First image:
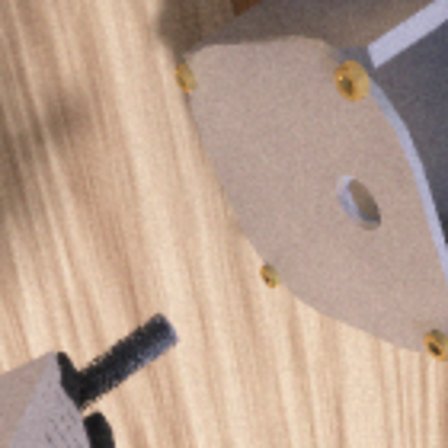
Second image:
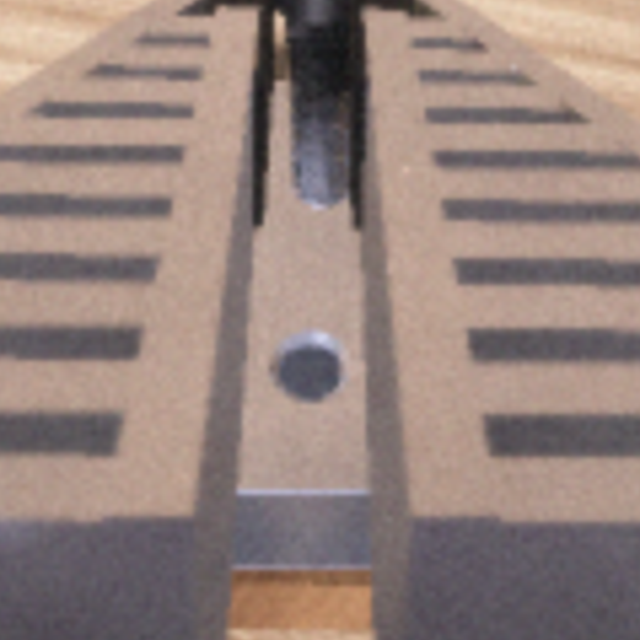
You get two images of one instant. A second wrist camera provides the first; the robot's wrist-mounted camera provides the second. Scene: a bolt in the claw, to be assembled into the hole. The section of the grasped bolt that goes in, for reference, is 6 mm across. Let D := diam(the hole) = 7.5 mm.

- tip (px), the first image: (168, 327)
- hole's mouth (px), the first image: (357, 203)
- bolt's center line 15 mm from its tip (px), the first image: (87, 386)
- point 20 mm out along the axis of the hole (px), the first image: (249, 277)
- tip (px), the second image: (322, 184)
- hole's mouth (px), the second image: (310, 366)
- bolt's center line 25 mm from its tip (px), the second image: (317, 5)
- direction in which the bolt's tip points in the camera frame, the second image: [-0.01, 0.71, 0.71]
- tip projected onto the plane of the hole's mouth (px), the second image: (317, 368)
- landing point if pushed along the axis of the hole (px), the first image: (357, 199)
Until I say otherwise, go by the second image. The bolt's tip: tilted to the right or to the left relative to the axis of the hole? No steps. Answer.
right
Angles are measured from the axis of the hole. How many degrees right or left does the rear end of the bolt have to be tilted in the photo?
2° right.
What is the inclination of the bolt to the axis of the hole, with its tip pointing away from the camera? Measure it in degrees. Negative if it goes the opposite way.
0
